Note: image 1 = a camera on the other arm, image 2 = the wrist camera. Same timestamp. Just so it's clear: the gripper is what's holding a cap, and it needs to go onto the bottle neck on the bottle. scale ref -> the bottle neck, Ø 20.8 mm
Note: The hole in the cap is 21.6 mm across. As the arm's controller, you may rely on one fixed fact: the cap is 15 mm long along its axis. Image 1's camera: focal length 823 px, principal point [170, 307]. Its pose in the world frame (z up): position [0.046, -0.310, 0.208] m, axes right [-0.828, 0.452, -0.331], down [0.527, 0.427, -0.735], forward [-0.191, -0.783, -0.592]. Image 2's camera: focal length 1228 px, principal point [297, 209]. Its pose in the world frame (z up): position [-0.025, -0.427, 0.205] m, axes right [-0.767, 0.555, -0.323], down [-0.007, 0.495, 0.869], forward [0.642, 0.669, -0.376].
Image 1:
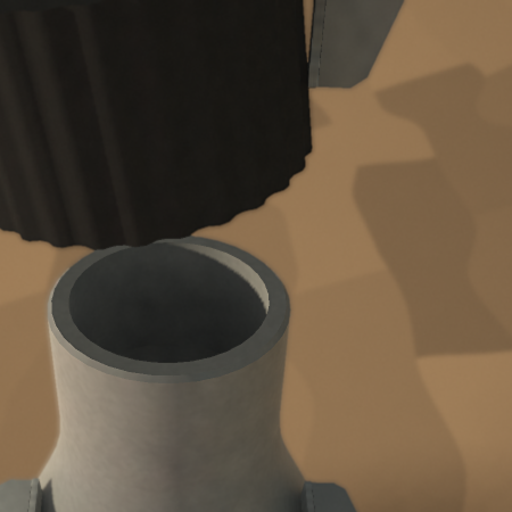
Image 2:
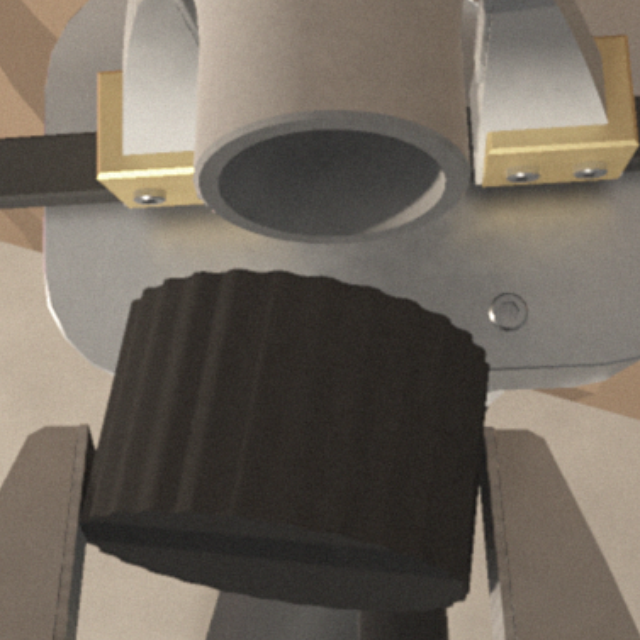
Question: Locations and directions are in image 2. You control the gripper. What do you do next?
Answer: Swing the cap's tail end 8.7° right, pivoting on its leading end. Move the cap 1.8 mm right. Then guide it straight on.
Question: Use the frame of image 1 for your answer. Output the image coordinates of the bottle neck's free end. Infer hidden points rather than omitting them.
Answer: [168, 296]
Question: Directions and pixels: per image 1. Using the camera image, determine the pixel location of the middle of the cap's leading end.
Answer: [143, 158]
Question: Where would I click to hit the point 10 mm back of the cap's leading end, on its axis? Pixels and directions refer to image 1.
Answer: [118, 27]
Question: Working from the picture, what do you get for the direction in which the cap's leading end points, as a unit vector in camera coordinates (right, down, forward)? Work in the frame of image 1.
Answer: [0.16, 0.80, 0.58]
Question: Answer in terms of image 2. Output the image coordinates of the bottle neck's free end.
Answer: [331, 187]
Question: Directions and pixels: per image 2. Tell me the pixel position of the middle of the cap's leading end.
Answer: [307, 348]
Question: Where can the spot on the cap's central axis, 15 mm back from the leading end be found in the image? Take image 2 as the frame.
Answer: [272, 563]
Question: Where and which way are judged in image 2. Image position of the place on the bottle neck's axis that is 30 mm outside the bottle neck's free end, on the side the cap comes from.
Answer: [335, 600]
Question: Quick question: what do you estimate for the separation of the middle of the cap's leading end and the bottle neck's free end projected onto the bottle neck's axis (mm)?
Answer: 12.9 mm
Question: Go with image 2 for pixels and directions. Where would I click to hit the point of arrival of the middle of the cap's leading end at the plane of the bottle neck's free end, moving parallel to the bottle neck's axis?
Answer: [307, 186]
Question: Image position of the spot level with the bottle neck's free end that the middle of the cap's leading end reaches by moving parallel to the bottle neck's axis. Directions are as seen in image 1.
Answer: [147, 294]
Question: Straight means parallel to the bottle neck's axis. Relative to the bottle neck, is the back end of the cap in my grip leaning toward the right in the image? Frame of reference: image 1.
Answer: No
